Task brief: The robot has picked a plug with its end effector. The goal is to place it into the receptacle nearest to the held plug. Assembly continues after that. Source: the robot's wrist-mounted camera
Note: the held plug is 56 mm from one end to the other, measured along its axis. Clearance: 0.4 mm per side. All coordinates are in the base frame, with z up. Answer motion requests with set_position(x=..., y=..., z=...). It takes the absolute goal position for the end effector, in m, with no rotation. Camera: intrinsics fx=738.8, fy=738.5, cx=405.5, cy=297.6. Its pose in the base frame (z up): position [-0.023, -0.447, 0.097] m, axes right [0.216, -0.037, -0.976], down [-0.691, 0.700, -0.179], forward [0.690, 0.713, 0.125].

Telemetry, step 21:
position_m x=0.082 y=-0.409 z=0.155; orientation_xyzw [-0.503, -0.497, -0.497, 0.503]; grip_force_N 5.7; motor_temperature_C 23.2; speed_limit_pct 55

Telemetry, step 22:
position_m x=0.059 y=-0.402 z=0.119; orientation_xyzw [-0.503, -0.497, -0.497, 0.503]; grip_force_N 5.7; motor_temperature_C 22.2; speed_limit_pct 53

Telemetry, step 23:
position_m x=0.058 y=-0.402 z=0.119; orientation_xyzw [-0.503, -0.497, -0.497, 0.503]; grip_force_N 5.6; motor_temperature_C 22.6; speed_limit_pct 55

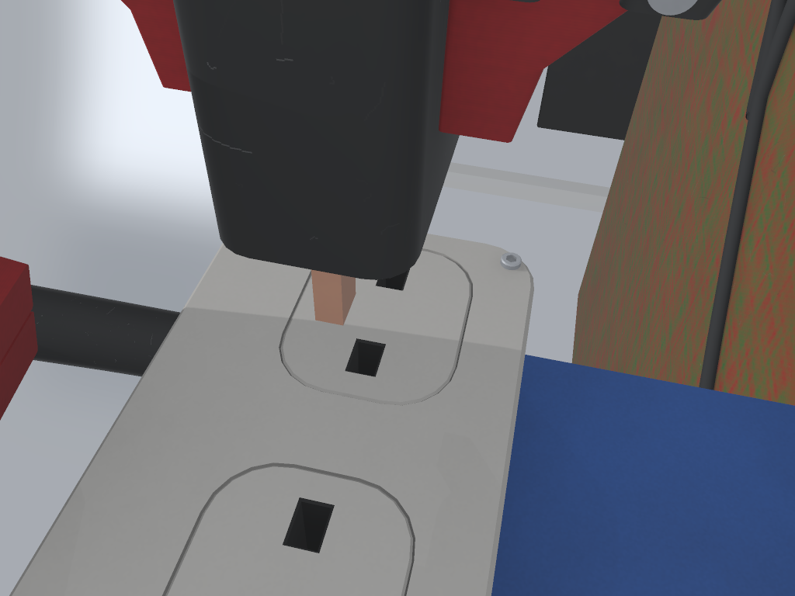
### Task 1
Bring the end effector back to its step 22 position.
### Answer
set_position(x=0.059, y=-0.402, z=0.119)
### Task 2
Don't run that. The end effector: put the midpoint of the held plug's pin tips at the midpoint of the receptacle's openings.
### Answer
set_position(x=0.072, y=-0.376, z=0.118)
